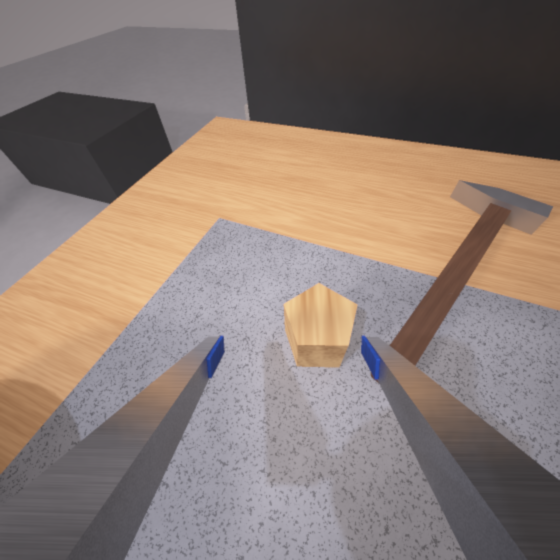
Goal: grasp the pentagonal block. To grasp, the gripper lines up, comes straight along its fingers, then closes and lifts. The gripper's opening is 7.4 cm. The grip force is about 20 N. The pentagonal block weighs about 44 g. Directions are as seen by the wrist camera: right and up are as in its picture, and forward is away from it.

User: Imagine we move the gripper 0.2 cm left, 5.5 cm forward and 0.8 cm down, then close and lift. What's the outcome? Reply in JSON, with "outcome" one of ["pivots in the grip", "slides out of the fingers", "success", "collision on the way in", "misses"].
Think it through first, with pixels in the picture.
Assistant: Open fingertips: (237, 337) and (336, 337)
Their height above the table: 1.7 cm
Way in: a finger hits the pentagonal block at (345, 348).
Answer: {"outcome": "collision on the way in"}
